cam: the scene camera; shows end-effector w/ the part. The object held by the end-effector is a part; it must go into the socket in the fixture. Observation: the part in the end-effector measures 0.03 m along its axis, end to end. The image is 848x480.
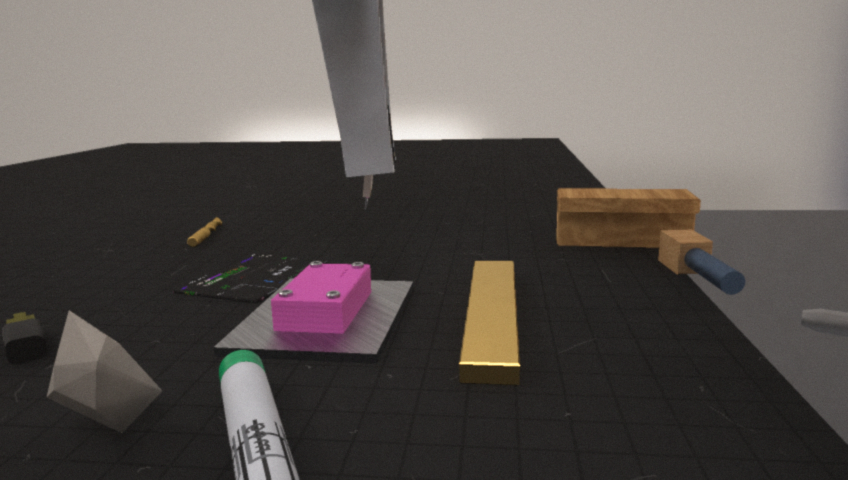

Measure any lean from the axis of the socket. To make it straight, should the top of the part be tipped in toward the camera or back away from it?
It should be tipped 12 degrees back away from the camera.
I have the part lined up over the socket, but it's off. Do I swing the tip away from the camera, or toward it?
Toward the camera.
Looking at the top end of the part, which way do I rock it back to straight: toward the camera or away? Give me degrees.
Away from the camera, 12°
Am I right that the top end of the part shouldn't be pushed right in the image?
Yes
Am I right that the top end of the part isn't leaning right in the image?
No
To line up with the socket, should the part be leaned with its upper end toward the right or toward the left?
Its upper end should be leaned toward the left.
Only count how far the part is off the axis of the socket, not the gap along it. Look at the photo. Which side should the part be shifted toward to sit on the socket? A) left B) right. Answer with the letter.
A
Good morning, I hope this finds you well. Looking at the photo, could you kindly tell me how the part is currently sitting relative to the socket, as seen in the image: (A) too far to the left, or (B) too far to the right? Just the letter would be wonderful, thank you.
B
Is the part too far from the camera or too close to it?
Too close to the camera, by 4 mm.
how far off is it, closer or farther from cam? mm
closer, 4 mm
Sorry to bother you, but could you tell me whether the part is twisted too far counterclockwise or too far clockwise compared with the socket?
Counterclockwise
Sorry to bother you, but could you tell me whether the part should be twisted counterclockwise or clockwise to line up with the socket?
Clockwise
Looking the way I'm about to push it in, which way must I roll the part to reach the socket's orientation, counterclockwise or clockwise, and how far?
Clockwise, 9°.
